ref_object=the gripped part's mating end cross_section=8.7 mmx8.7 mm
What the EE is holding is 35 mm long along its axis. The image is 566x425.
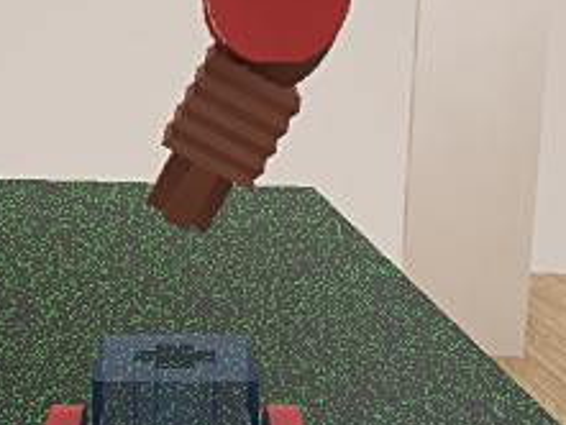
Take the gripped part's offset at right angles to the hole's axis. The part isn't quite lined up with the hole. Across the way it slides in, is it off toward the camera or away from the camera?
away
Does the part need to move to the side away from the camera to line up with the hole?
No
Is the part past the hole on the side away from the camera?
Yes
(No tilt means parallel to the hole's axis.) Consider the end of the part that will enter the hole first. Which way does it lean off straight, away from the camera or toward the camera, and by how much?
Away from the camera, 11°
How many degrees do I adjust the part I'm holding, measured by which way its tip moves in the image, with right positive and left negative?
28°
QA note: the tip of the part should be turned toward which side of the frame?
Right
